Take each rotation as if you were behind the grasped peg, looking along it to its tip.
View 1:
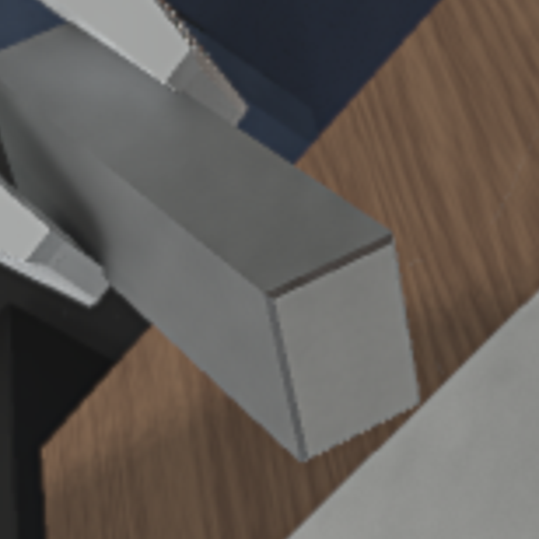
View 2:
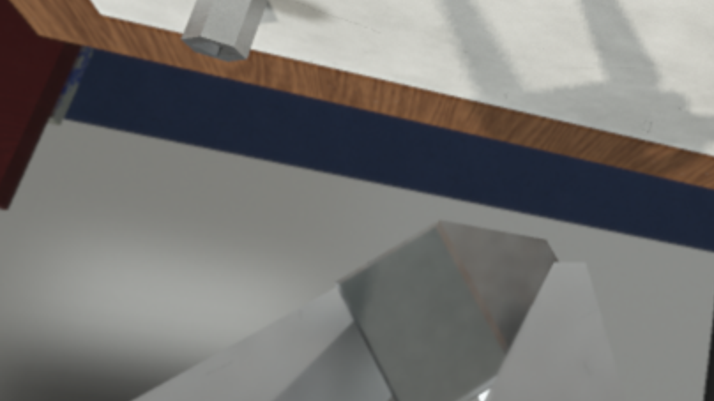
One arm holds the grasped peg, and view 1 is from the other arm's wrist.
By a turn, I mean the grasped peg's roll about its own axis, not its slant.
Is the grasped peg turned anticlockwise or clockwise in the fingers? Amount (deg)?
Anticlockwise, 32 degrees
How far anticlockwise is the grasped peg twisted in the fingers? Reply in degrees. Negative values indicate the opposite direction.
32
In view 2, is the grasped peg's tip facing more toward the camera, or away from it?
Away
